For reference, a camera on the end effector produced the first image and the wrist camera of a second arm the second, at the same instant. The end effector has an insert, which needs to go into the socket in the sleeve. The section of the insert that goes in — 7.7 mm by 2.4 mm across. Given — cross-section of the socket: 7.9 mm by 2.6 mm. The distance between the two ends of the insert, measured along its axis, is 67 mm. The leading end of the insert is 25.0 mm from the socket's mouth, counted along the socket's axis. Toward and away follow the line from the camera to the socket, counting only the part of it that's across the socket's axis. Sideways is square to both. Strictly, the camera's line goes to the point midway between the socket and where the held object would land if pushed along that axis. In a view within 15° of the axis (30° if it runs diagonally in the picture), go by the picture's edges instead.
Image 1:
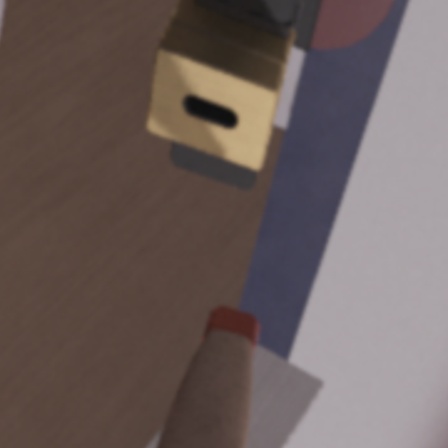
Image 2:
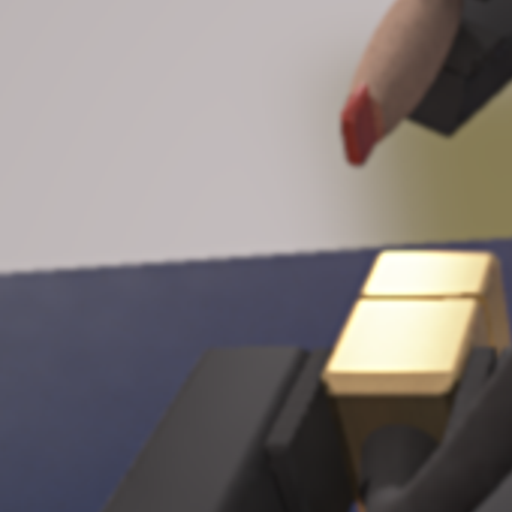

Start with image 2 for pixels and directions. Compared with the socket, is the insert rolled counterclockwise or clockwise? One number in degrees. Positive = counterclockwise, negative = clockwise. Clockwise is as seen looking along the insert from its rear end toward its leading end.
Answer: +3
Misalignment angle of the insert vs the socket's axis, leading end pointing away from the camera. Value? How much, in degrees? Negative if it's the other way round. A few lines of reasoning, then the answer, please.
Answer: Leading end at (350,143)
50 mm back along its center line: (431,12)
If it were straight, that would be at (431,12)
The difference has a component of 0.0 px away from the camera
At about 6.14 px/mm, that's 0.0 / 6.14 = 0.0 mm
Its rear end leans asin(0.0 / 50) = 0° that way
=> 0
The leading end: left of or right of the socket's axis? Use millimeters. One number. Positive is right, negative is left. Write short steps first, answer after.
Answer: Leading end at (350,143), socket at (451,326)
Gap along the axis ≈ 25.0 mm
Pushed straight in, it lands at (290,240)
Its miss has a component of 181.8 px left
Scale that way ≈ 9.64 px/mm
Offset = 181.8 / 9.64 = 18.9 mm
=> -18.9
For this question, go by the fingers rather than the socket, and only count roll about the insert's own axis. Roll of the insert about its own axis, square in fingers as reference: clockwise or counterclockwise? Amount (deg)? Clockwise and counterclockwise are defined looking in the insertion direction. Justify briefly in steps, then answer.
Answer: Across its leading end, its midline runs from (342,143) to (357,143)
Square in the fingers, that would run from (342,141) to (357,146)
So it's rolled about 19° clockwise
=> clockwise, 19 degrees
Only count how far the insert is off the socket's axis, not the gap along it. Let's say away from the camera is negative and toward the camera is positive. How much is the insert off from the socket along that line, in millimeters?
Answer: +1.0 mm
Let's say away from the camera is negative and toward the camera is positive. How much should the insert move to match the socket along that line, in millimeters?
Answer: -1.0 mm
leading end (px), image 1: (236,314)
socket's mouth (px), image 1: (210,112)
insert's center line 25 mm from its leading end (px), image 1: (208,423)
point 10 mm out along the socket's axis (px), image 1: (199,144)
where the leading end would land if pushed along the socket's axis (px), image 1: (258,225)
